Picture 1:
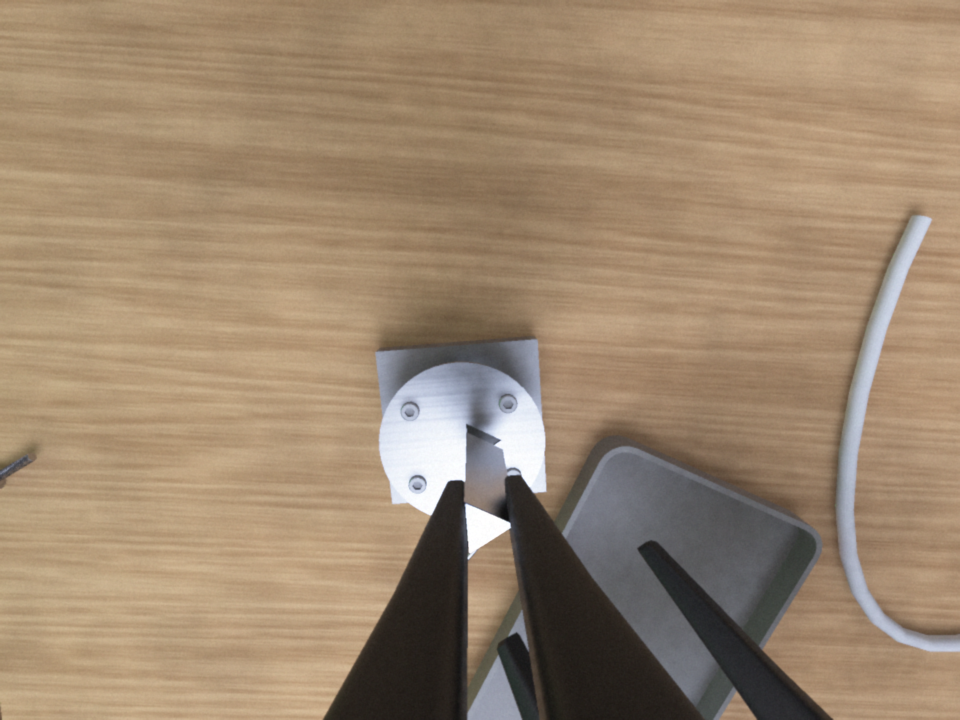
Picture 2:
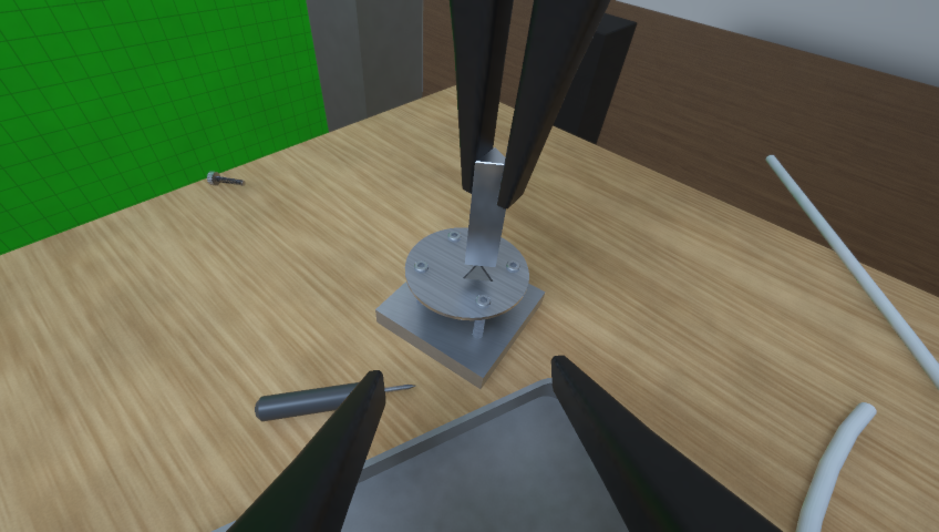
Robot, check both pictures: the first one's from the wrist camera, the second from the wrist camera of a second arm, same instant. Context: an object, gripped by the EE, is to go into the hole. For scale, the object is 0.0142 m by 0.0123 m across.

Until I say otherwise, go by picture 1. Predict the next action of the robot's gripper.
It's lined up and straight, so slide it straight in.
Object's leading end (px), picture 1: (479, 450)
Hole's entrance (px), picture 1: (479, 441)
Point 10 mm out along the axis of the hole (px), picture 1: (479, 451)
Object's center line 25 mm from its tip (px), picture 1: (480, 480)
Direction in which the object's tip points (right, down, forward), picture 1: [-0.02, -0.18, 0.98]
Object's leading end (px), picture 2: (480, 260)
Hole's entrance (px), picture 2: (478, 273)
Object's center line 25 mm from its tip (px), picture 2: (486, 217)
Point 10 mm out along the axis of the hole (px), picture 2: (480, 258)
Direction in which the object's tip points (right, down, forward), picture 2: [-0.07, 0.69, 0.72]
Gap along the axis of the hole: 0.0091 m
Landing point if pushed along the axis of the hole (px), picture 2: (478, 273)
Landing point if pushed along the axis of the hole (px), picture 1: (479, 441)
